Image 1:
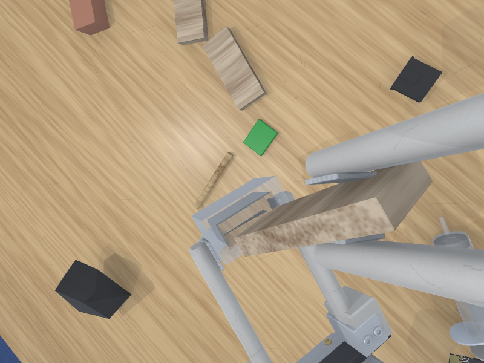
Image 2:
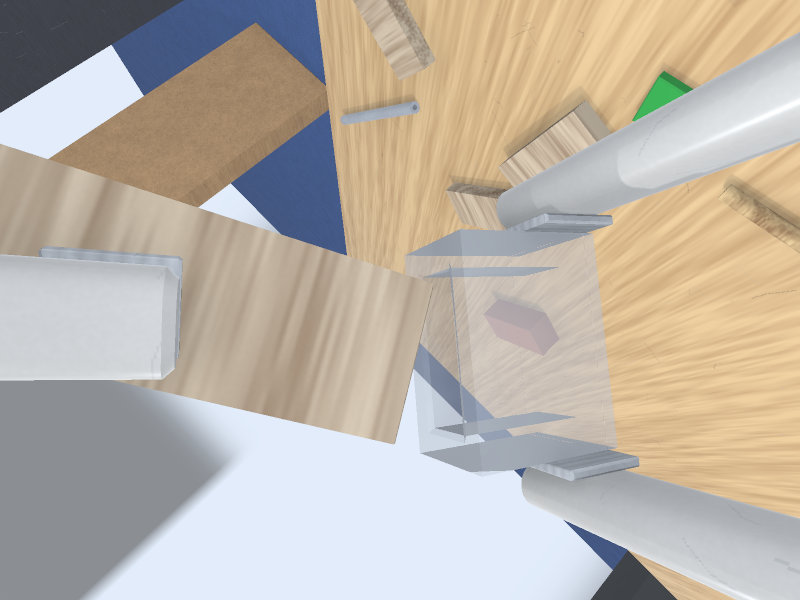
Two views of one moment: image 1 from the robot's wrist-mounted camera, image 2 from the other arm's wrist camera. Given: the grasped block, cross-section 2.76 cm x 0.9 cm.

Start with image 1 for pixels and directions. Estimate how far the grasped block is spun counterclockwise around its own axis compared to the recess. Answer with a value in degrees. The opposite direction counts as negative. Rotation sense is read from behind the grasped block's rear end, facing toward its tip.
-1
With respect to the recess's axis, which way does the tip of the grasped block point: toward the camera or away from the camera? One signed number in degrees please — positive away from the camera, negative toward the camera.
-8
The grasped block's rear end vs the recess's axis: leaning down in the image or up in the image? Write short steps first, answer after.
Tip at [260, 230]
50 mm back along its center line: [352, 204]
If it were straight, that would be at [326, 252]
The difference has a component of 55.1 px up in the image
At about 3.4 px/mm, that's 55.1 / 3.4 = 16.2 mm
Its rear end leans asin(16.2 / 50) = 19° that way, so its tip points down in the image
Final answer: Up
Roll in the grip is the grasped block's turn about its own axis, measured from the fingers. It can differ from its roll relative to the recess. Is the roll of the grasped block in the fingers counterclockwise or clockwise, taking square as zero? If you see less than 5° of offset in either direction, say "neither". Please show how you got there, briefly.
Across its tip, its midline runs from [255, 221] to [266, 239]
Square in the fingers, that would run from [258, 220] to [262, 240]
So it's rolled about 24° counterclockwise
Final answer: Counterclockwise
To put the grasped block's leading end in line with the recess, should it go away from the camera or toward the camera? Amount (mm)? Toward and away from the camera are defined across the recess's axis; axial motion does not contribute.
Toward, 2.3 mm
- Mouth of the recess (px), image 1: [252, 219]
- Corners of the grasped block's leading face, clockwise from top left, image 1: [233, 238], [275, 207], [285, 223], [244, 256]
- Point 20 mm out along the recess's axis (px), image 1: [268, 223]
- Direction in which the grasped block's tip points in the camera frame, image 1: [-0.51, 0.29, 0.81]
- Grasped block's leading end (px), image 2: [407, 361]
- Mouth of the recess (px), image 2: [438, 351]
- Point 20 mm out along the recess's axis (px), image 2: [337, 360]
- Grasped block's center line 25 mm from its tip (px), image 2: [266, 322]
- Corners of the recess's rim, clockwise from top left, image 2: [418, 277], [446, 267], [461, 436], [430, 428]
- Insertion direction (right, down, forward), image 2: [0.91, -0.03, 0.41]
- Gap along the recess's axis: 8.6 mm
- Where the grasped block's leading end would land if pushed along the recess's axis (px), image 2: [449, 357]
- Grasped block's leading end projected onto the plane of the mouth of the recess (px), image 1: [254, 228]
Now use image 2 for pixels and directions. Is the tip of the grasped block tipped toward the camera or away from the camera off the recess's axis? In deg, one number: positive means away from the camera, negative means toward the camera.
-7
